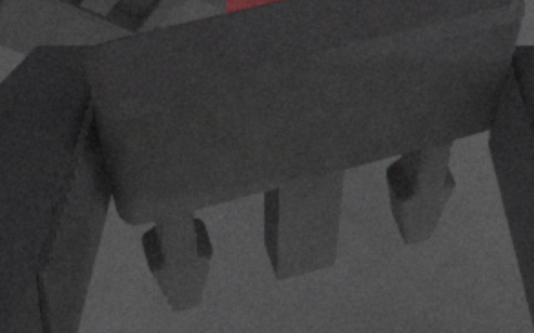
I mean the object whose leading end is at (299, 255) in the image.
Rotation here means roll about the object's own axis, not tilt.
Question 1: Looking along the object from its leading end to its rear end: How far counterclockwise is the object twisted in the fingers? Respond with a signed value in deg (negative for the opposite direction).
-18
